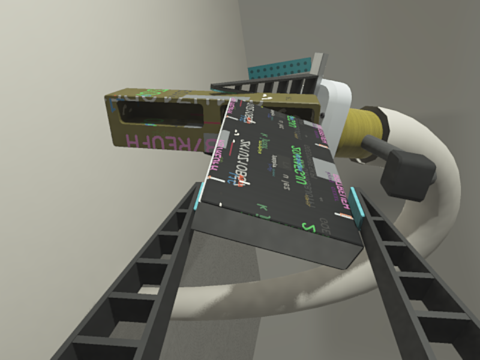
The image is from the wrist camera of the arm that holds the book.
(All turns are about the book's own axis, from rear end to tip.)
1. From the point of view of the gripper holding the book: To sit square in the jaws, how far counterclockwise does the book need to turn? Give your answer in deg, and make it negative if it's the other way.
18
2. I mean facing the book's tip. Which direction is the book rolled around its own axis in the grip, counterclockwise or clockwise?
Counterclockwise
